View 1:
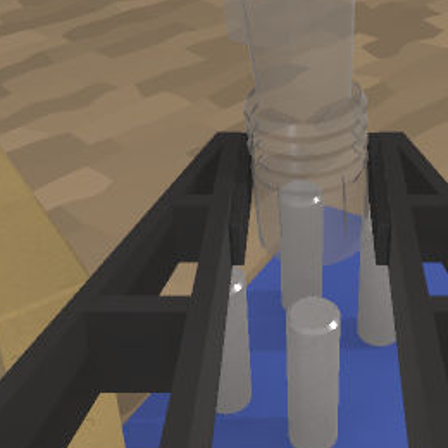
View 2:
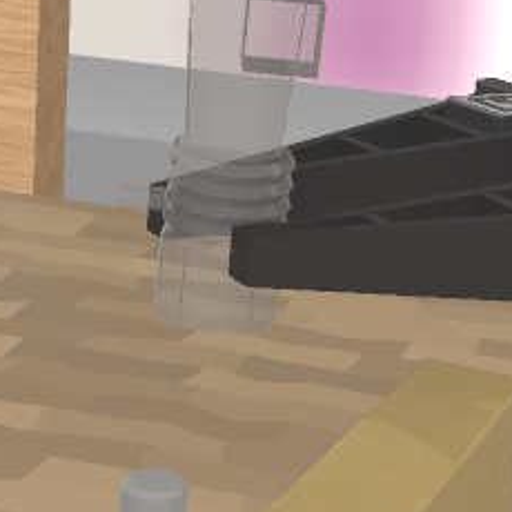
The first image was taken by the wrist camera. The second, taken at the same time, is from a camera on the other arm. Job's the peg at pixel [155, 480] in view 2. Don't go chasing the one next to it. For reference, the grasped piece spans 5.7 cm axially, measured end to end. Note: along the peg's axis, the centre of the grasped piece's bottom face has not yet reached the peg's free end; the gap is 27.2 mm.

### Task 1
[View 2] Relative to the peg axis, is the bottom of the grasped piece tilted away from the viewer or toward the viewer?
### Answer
away

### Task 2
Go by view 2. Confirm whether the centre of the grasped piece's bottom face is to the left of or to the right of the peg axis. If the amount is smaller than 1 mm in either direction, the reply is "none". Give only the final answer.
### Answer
right

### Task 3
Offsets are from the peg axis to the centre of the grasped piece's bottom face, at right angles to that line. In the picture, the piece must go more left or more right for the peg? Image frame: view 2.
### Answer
More left

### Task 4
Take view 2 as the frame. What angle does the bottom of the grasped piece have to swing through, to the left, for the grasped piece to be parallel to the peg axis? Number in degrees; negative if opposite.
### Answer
-2

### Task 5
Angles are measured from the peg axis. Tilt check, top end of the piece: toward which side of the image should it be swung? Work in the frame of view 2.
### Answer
Left

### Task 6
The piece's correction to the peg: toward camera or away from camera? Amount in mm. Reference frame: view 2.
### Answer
Toward camera, 4.6 mm.

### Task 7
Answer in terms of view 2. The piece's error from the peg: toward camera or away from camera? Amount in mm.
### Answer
Away from camera, 4.6 mm.

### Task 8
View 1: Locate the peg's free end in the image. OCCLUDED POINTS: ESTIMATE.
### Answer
(313, 312)

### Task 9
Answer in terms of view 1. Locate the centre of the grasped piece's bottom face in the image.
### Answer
(313, 231)

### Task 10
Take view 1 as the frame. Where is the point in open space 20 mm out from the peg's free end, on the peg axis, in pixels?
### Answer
(313, 232)

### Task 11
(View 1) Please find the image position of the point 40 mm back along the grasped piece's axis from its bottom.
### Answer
(299, 14)

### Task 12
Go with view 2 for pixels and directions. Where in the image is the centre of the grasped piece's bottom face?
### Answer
(215, 311)

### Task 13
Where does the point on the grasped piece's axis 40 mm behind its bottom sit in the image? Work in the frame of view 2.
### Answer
(242, 59)

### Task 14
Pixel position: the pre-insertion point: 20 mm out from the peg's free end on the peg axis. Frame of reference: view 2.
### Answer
(162, 362)

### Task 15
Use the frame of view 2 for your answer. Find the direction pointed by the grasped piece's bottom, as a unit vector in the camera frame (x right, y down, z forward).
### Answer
[-0.11, 0.92, 0.38]

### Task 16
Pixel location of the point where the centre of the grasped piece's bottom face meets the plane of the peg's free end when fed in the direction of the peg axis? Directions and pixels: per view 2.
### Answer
(204, 471)

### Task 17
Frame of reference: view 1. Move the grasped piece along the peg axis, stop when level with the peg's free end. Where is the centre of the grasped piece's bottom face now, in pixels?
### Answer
(313, 346)

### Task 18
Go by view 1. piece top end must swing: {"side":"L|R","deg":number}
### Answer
{"side":"R","deg":3}
